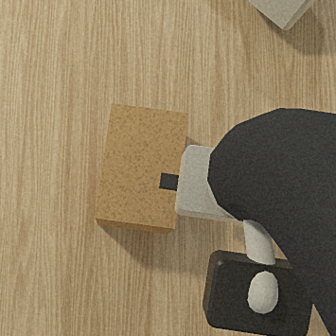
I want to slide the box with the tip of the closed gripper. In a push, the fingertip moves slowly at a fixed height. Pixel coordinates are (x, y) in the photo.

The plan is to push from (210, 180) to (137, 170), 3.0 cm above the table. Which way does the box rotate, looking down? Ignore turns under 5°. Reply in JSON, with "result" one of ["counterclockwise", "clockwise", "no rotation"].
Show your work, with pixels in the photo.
In the photo, it goes mostly left.
The center of mass is at (140, 171).
The push's line passes through the center of mass.
Pushing left, through the center of mass, slides it with almost no turn.
Answer: {"result": "no rotation"}
